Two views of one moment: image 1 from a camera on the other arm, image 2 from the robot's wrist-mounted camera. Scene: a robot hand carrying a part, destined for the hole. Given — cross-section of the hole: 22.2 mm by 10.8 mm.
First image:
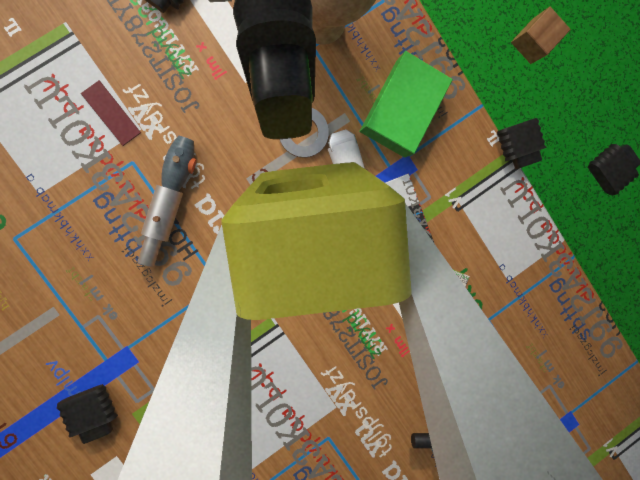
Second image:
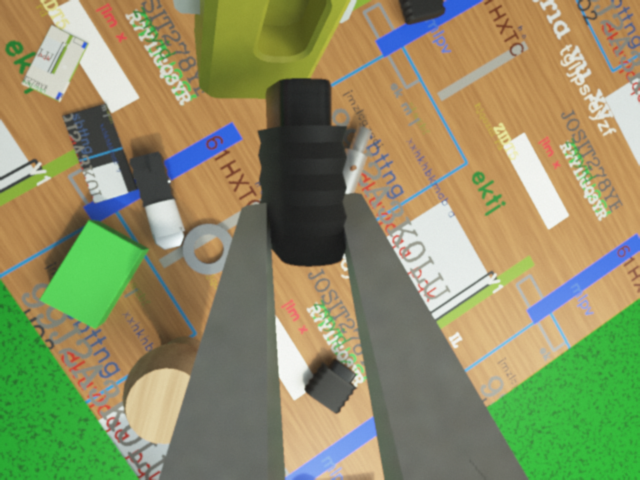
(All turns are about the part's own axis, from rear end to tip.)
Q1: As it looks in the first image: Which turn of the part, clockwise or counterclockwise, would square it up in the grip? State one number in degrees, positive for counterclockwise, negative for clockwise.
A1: -13
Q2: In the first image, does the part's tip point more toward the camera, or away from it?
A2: Toward
